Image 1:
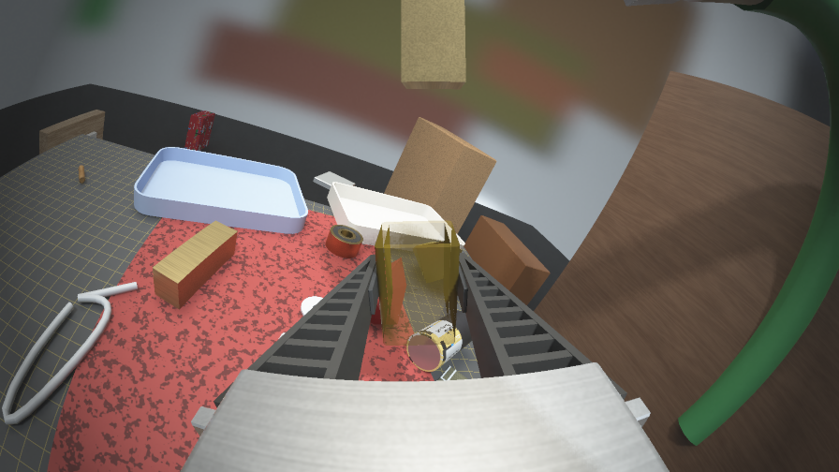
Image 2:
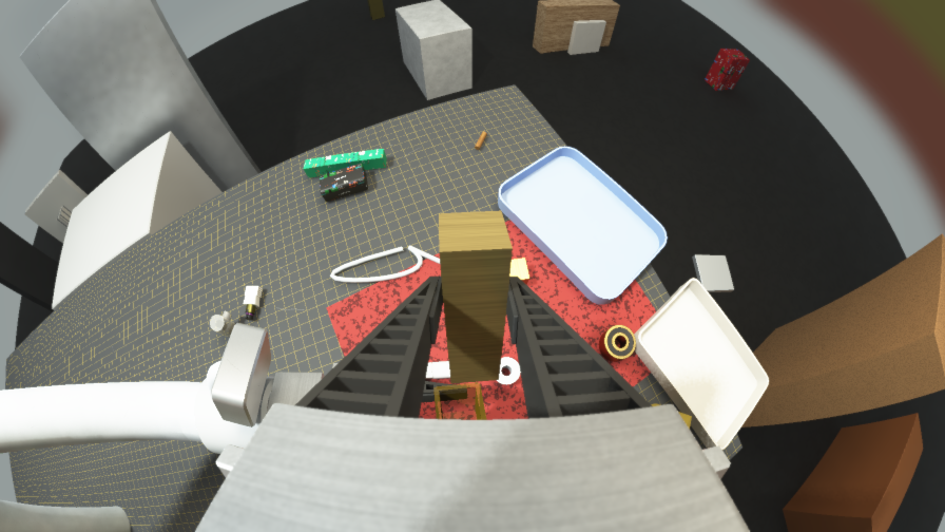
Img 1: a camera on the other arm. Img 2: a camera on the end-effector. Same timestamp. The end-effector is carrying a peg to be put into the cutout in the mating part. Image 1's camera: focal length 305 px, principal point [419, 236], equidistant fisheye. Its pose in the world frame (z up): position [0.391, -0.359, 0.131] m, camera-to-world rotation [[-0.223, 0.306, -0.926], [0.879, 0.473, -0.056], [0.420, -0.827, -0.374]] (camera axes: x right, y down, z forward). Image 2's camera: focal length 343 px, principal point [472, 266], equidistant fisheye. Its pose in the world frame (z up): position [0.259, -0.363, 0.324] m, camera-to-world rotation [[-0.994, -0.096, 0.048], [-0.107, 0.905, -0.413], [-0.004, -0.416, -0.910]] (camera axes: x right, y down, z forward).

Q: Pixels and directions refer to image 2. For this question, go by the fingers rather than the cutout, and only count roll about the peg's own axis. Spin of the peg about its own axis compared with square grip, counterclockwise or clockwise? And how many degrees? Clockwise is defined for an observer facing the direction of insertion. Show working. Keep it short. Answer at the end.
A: Across its tip, its midline runs from [449, 363] to [495, 360]
Square in the fingers, that would run from [449, 362] to [496, 362]
So it's rolled about 5° counterclockwise
Answer: 5° counterclockwise
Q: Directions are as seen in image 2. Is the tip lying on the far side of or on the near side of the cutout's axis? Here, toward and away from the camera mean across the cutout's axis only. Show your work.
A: Image 2: tip at [472, 362], cutout at [459, 404]
Image 1: tip at [433, 85], cutout at [417, 232]
Let g be the gap along the axis, d the offset away from image 2's camera, and s the offset to the right in image 2
s ≈ 8.8 mm
In image 2 it looks 22.3 mm out along the axis: 0.46 g + 0.89 d - 0.04 s = 22.3
In image 1 it looks 61.6 mm out along the axis: 0.94 g + 0.04 d + 0.34 s = 61.6
Solving: g = 62.6 mm, d = -6.9 mm
Answer: near side
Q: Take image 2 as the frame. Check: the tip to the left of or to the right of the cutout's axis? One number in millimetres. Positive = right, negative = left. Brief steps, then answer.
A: Tip at [472, 362], cutout at [459, 404]
Gap along the axis ≈ 62.6 mm
Pushed straight in, it lands at [472, 413]
Its miss has a component of 12.9 px right
Scale that way ≈ 1.47 px/mm
Offset = 12.9 / 1.47 = 8.8 mm
Answer: 8.8
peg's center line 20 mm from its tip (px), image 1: [433, 41]
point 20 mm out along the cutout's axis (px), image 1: [416, 187]
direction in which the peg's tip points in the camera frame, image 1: [0.00, 0.94, 0.35]
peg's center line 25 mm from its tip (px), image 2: [472, 333]
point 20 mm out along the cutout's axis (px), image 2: [458, 390]
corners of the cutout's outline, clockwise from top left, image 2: [438, 390], [475, 386], [481, 419], [442, 423]
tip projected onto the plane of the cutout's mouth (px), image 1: [434, 226]
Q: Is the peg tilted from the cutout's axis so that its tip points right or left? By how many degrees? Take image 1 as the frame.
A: 1° left
